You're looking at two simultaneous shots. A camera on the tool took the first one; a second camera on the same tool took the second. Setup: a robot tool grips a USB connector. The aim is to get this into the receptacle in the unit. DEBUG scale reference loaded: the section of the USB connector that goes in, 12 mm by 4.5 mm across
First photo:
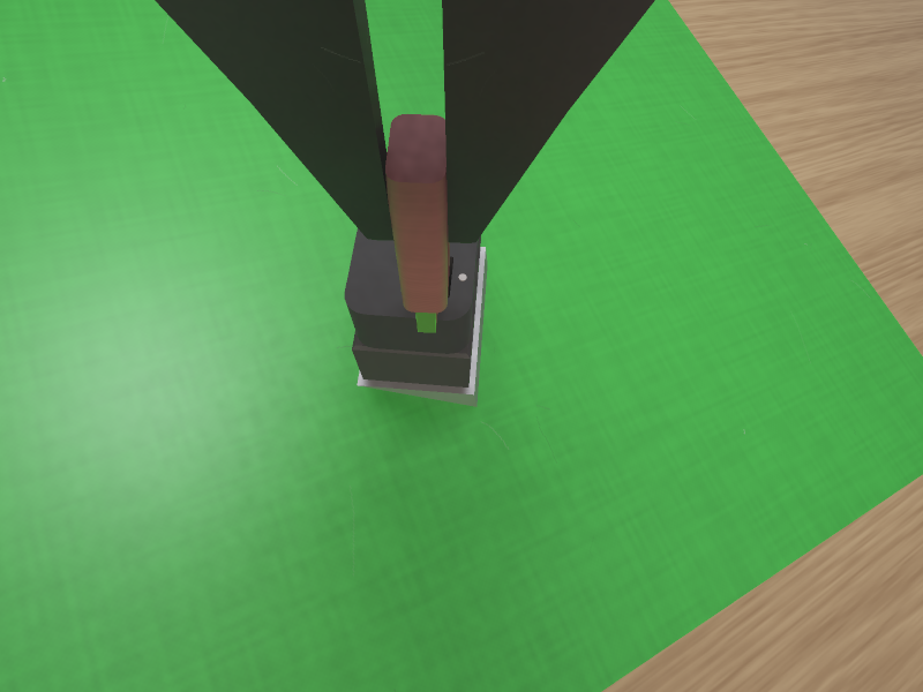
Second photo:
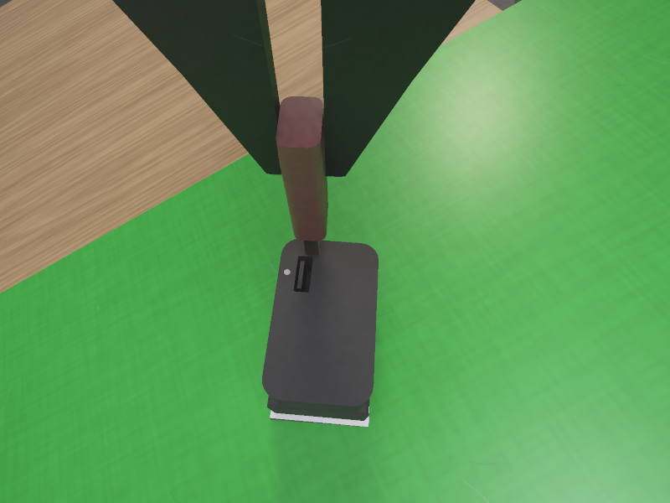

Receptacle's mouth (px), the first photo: (442, 276)
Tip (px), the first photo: (428, 310)
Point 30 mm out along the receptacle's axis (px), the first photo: (438, 196)
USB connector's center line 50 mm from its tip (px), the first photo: (418, 160)
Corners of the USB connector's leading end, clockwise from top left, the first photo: (420, 289), (439, 290), (436, 333), (417, 332)
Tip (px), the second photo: (313, 238)
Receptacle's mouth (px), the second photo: (303, 273)
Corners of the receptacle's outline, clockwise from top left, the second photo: (298, 255), (313, 256), (308, 292), (293, 291)
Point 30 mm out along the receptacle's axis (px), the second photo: (296, 227)
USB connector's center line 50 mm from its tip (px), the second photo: (301, 130)
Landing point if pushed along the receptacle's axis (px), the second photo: (313, 242)
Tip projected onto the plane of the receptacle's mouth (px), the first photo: (428, 315)
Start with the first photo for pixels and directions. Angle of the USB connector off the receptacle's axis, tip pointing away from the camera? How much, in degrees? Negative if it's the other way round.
0
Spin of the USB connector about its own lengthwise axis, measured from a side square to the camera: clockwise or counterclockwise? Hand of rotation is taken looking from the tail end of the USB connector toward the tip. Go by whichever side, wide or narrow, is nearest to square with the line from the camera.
Clockwise
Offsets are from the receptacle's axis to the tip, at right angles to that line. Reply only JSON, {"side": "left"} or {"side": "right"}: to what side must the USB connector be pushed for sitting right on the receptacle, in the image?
{"side": "right"}
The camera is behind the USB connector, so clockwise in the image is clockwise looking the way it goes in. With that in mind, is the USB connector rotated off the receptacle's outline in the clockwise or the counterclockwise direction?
It's rotated off in the counterclockwise direction.
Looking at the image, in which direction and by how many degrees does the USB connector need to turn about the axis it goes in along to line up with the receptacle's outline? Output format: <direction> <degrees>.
clockwise 3
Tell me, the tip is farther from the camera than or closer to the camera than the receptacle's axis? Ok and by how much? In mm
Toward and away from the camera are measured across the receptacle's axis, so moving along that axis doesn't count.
Closer, 11.2 mm
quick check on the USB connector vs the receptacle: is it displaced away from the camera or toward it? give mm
toward the camera, 11.2 mm
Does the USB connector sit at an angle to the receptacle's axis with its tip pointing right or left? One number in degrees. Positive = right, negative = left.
-1
